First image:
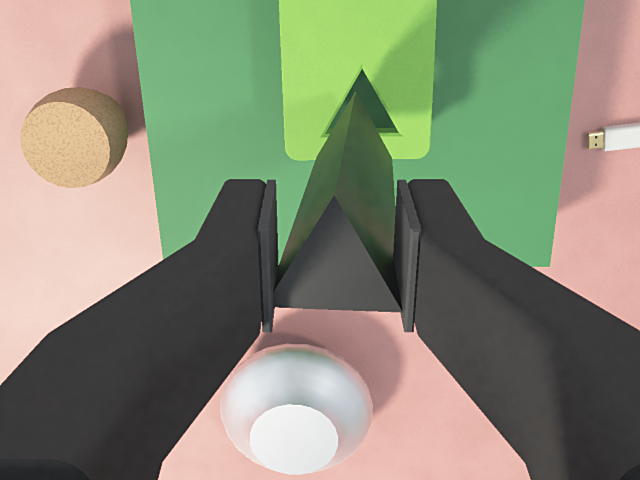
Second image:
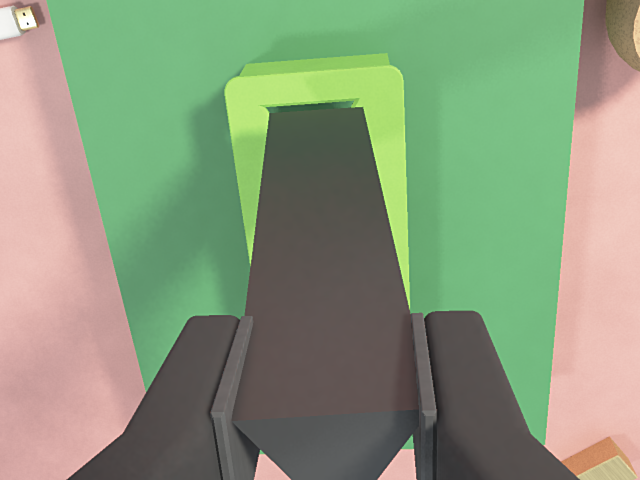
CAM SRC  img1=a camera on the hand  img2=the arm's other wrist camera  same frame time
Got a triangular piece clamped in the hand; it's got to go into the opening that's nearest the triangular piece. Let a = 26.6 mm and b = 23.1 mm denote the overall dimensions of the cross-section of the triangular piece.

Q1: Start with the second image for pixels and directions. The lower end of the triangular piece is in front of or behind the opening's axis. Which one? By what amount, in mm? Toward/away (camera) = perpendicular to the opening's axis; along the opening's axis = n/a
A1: In front, 4.3 mm

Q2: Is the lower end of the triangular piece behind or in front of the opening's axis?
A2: In front

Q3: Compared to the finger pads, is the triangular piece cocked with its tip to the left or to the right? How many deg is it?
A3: Left, 4.7°

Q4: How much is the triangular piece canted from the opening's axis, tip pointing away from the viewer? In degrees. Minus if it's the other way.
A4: -2.4

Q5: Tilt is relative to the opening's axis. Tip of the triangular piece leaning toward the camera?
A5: Yes
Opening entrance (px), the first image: (362, 113)
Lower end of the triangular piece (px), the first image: (354, 135)
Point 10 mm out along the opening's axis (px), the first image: (363, 119)
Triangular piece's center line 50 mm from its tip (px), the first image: (348, 174)
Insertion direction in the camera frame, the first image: [0.02, -0.41, 0.91]
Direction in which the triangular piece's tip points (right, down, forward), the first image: [0.08, -0.36, 0.93]
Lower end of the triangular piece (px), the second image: (317, 135)
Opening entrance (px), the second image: (311, 129)
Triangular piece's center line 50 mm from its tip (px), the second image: (322, 218)
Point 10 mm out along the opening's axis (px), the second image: (309, 140)
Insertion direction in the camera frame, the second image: [0.04, -0.46, 0.89]
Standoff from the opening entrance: 17.0 mm
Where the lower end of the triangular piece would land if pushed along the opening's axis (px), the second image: (320, 117)
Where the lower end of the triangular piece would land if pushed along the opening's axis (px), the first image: (353, 123)

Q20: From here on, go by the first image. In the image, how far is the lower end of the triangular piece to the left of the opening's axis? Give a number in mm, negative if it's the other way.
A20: 3.0
